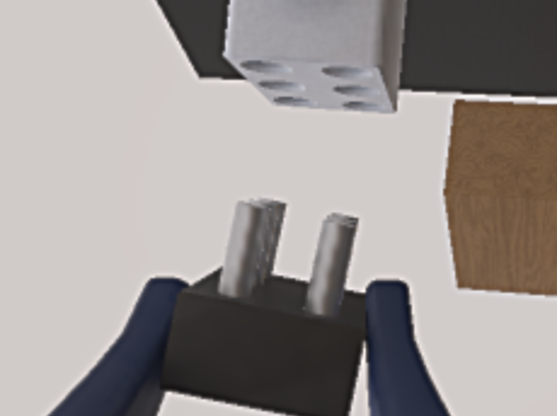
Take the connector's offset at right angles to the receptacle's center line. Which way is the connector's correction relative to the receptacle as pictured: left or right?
Right
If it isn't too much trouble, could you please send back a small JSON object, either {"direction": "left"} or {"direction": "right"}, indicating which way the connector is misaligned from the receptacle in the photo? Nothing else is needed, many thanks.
{"direction": "left"}
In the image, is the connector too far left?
Yes
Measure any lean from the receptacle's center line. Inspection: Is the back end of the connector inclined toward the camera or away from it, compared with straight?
The back end is inclined 7° away from the camera.
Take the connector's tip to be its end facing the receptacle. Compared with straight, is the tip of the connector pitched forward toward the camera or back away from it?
The tip is pitched forward toward the camera.
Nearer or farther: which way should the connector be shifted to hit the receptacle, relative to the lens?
Farther
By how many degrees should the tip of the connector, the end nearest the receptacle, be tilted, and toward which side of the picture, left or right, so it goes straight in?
6° to the left
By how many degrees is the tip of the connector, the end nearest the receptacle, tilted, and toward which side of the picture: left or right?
6° to the right
